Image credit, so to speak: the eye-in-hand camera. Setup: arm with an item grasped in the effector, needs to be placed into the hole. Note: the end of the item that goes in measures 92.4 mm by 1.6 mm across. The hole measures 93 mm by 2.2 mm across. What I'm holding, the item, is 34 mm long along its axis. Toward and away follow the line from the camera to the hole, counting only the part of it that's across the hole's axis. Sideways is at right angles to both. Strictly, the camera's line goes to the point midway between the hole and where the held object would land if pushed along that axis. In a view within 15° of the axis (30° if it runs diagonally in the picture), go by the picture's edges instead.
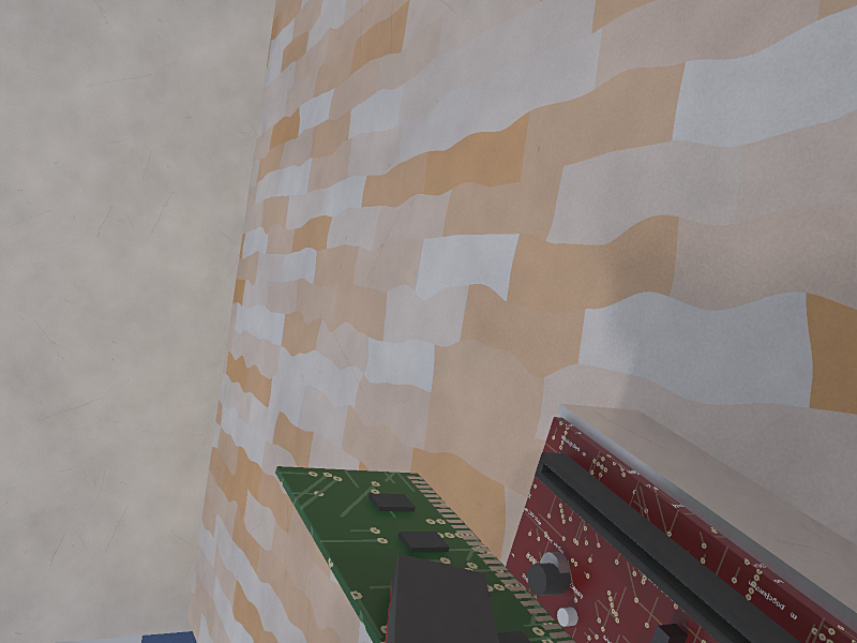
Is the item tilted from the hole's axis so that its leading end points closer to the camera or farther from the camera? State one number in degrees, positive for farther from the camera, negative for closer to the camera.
3.3

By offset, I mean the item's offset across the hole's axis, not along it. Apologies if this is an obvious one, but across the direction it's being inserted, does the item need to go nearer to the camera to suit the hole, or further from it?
nearer

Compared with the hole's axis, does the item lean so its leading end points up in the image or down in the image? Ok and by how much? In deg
0.5° down

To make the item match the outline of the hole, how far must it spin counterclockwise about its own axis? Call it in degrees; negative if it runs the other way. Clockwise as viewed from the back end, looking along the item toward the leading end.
-1.3

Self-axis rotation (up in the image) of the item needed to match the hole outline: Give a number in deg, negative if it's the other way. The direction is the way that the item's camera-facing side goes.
-1.3

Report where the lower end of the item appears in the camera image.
(537, 605)

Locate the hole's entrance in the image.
(698, 606)

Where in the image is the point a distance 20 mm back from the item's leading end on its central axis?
(440, 613)

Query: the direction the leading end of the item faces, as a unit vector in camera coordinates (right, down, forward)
[0.84, 0.16, 0.52]

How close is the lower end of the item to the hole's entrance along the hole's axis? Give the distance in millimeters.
20 mm

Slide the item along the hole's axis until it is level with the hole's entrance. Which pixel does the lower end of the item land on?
(623, 598)

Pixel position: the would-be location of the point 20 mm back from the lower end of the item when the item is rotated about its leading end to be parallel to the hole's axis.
(437, 614)
